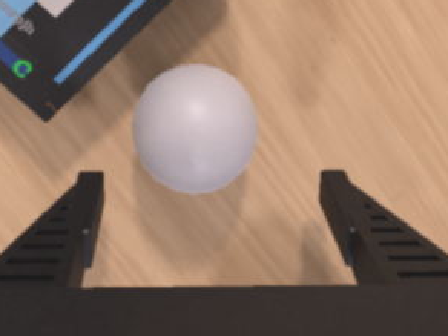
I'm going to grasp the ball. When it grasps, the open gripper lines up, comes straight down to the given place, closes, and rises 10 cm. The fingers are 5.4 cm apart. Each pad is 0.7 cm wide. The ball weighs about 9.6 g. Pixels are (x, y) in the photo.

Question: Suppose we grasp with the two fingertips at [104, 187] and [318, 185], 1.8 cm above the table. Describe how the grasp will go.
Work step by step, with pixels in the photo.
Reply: Way in: clear.
The fingers overlap it by 0.8 cm from their tips.
They only catch its edge, so the first finger pushes it aside.
Answer: A finger catches its edge, and pushes it aside.
